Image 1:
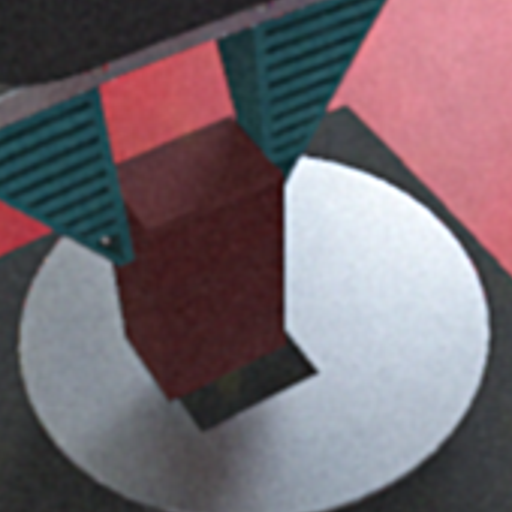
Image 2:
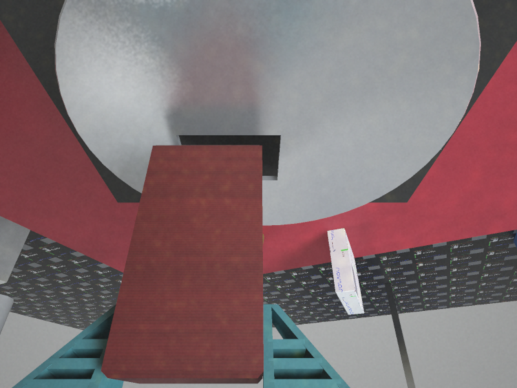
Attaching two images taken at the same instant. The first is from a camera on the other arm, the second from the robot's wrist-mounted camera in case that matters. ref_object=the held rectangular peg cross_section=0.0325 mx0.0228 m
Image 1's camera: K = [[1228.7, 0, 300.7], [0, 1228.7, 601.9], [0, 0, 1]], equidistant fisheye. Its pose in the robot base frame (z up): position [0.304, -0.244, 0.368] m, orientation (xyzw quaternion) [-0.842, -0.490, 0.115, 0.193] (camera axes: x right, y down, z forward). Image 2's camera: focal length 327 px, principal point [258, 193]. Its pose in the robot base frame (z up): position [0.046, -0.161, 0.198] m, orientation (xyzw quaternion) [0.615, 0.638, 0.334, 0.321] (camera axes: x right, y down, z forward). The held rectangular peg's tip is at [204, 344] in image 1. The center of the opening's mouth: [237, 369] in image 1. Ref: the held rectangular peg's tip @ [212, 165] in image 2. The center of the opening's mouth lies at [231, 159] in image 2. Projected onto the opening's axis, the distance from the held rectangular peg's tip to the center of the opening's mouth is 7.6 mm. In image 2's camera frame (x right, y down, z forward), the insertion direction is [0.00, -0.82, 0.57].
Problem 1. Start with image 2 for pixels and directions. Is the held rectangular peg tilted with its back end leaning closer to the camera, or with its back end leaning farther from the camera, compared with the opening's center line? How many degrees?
2 degrees farther
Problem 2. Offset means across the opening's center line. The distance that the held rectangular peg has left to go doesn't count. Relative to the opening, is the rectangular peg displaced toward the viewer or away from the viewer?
Toward the viewer
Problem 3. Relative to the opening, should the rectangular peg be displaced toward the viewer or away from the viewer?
Away from the viewer
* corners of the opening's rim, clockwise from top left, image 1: [154, 365], [270, 309], [321, 373], [201, 433]
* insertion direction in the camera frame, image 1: [0.01, 0.44, 0.90]
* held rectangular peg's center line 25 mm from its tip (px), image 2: [205, 235]
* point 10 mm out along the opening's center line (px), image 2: [229, 182]
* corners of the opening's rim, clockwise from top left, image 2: [176, 135], [281, 135], [277, 180], [189, 180]
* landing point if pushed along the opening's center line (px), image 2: [214, 148]
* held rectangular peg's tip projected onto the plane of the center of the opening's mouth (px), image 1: [207, 363]
